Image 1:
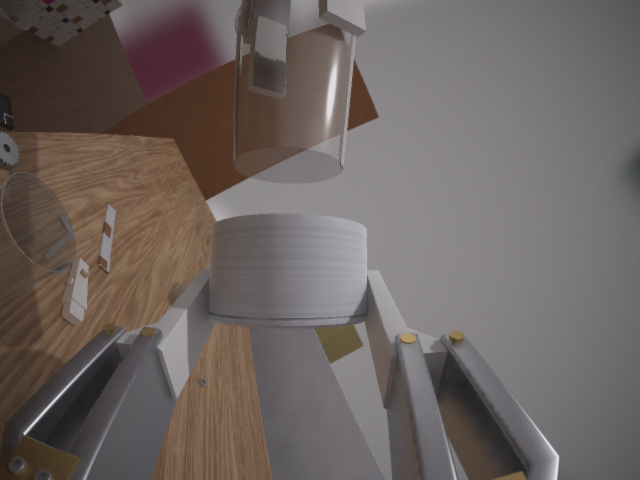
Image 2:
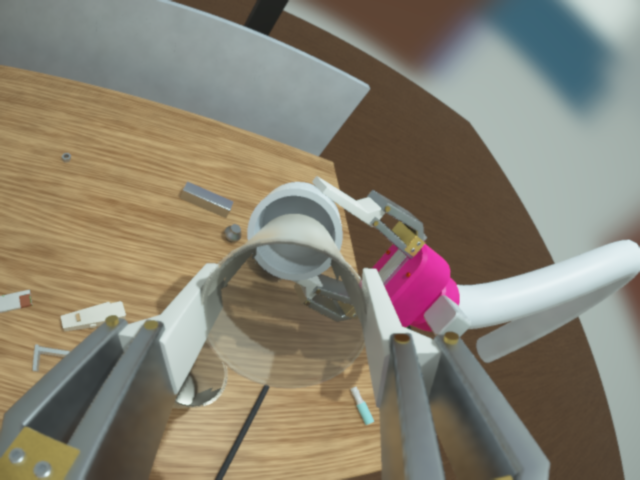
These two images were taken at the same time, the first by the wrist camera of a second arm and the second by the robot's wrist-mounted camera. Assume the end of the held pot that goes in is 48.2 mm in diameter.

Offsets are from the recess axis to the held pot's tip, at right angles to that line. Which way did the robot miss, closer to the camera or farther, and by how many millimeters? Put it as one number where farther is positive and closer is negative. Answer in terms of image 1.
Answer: -3 mm
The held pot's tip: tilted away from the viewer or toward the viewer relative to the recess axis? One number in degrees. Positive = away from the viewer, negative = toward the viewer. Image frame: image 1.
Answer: +2
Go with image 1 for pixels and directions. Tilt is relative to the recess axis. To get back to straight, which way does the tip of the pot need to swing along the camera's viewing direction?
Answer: Toward the camera
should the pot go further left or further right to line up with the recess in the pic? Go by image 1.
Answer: further right
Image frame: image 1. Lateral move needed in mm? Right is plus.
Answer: 1 mm
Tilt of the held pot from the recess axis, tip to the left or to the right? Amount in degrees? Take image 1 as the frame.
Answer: Left, 1 deg
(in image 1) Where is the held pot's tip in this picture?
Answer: (288, 168)
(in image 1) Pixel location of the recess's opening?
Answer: (288, 231)
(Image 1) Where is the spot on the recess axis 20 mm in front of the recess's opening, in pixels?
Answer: (289, 186)
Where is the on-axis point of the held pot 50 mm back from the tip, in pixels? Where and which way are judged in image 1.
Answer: (293, 74)
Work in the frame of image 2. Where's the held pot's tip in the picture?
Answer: (294, 252)
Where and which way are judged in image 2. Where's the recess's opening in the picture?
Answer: (294, 236)
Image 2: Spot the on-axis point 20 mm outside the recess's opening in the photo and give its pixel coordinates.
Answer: (291, 244)
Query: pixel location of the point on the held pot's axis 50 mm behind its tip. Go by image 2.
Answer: (289, 286)
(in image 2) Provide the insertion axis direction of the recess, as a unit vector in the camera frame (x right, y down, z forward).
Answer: [0.01, -0.28, 0.96]
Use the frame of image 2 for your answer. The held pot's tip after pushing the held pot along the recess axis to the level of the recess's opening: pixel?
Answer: (297, 239)
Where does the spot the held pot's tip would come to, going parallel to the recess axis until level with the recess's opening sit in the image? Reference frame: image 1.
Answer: (286, 229)
